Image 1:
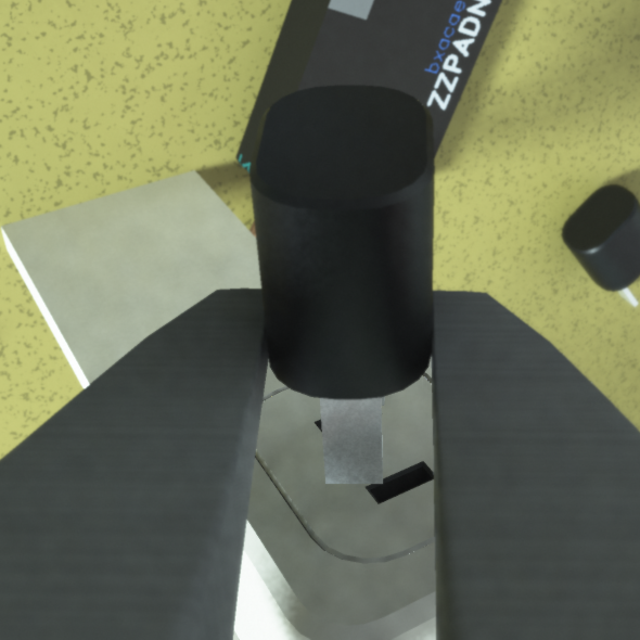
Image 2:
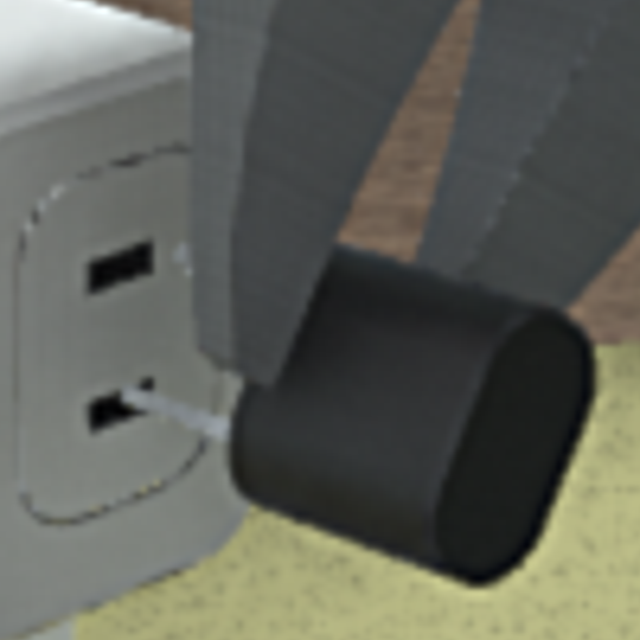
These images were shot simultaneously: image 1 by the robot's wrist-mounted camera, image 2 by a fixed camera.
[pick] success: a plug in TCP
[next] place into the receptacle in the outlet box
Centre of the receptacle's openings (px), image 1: (373,448)
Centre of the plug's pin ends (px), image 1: (356,440)
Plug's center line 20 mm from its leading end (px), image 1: (350,303)
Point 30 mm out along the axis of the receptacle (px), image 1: (365,238)
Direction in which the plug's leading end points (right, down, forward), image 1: [0.01, 0.79, 0.61]
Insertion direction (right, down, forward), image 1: [0.02, 0.79, 0.61]
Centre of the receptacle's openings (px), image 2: (120,337)
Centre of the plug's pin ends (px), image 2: (169,330)
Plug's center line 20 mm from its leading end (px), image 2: (339,389)
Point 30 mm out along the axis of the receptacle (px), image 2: (377,430)
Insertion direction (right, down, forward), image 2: [-0.69, -0.36, 0.63]
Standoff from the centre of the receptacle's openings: 3.4 mm
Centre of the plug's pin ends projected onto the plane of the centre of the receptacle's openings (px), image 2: (141,321)
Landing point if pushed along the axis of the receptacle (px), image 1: (357,461)
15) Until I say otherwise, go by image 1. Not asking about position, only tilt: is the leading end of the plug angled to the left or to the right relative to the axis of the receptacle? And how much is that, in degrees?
Left, 0.5°
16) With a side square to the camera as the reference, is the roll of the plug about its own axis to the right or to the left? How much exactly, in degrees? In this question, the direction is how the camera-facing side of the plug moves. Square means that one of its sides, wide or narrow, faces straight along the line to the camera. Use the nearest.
Left, 3.9°
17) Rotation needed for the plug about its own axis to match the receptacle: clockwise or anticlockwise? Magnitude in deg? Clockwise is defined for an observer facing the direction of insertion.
Anticlockwise, 31.3°
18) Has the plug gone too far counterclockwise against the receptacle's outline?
No
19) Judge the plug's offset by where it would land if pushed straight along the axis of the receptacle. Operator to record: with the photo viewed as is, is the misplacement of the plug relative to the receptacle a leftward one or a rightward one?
Leftward
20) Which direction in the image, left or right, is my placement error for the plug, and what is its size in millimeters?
Left, 2.0 mm
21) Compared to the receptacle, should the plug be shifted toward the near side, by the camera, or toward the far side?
Toward the far side, 1.9 mm.
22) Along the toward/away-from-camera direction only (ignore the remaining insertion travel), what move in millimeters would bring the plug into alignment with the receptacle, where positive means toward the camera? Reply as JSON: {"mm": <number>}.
{"mm": -1.9}
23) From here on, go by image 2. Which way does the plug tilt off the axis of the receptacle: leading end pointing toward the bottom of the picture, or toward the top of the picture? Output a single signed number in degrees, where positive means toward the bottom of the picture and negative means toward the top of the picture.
0.4
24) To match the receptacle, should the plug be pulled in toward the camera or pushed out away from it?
Pulled in
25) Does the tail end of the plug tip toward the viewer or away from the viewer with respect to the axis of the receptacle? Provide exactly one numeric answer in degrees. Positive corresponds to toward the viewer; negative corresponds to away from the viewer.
0.5
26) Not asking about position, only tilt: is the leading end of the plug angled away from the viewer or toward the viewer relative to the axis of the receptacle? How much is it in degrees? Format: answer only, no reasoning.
Away, 0.5°
